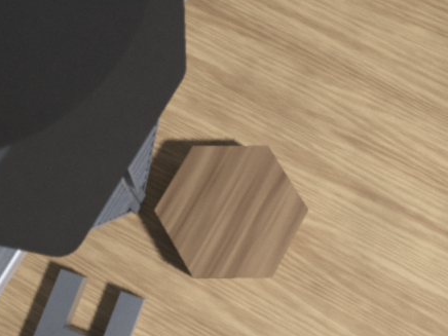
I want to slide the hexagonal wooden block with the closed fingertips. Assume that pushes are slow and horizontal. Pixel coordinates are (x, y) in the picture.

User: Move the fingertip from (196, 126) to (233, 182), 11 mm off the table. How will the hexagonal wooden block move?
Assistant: It slides, and turns clockwise by about 15° (seen from above).
